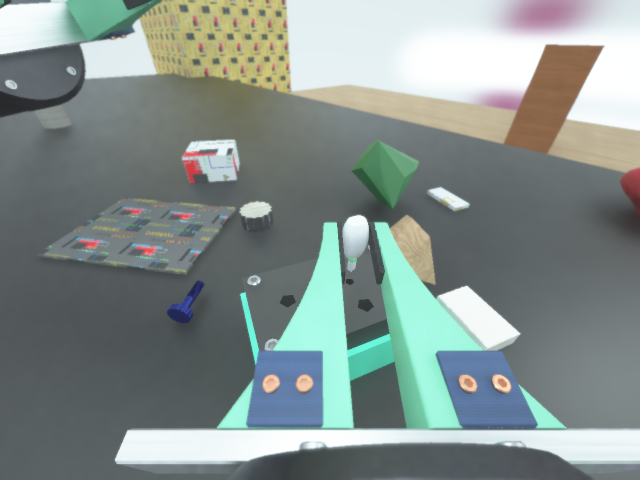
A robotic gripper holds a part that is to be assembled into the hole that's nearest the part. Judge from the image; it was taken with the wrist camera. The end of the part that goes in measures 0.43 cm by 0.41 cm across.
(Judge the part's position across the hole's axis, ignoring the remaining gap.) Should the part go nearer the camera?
Yes
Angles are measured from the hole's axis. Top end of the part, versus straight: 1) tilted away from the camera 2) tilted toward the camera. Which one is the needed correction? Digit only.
1
